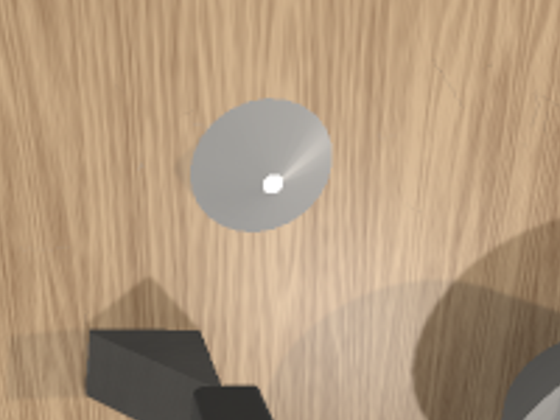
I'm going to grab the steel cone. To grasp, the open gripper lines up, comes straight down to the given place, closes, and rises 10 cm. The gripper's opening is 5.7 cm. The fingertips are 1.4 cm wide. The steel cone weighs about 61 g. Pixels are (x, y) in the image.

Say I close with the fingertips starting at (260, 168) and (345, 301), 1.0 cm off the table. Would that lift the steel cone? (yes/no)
no
